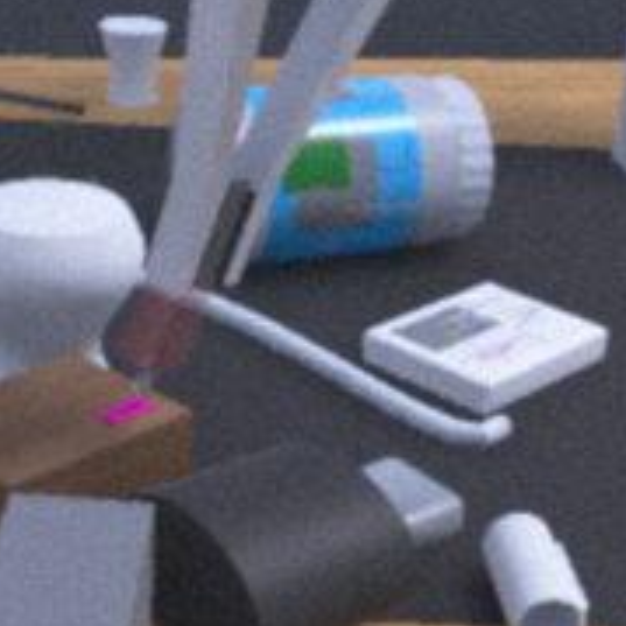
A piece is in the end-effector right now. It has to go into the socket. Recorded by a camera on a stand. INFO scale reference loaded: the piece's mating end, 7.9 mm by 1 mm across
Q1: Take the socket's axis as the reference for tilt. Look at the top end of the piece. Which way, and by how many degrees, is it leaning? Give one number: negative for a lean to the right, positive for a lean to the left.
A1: -16.9°

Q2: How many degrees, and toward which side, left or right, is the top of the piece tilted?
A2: 16.9 degrees, right

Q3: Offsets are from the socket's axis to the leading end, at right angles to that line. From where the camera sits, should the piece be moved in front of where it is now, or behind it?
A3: behind

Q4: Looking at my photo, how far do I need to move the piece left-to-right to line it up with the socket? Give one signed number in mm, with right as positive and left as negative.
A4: -3.0 mm
